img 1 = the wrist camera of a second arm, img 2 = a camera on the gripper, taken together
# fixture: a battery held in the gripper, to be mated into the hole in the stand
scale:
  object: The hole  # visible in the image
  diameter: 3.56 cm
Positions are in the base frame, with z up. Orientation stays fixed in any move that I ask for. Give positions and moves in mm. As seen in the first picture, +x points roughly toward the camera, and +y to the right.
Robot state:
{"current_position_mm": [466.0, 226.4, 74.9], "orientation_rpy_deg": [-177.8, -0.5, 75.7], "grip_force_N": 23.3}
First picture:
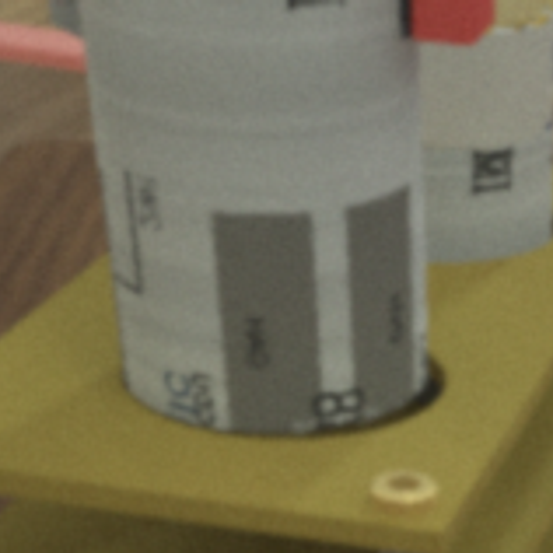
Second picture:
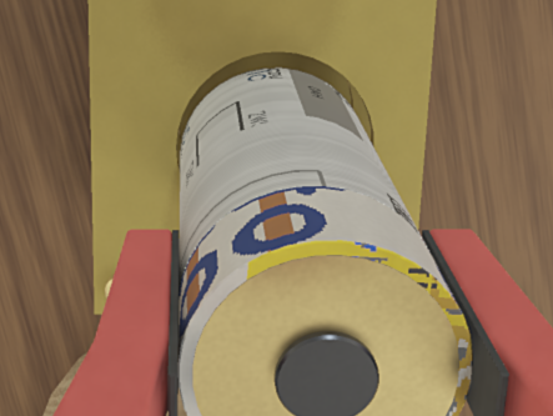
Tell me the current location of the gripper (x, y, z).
[466.0, 226.4, 74.9]

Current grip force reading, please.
23.3 N
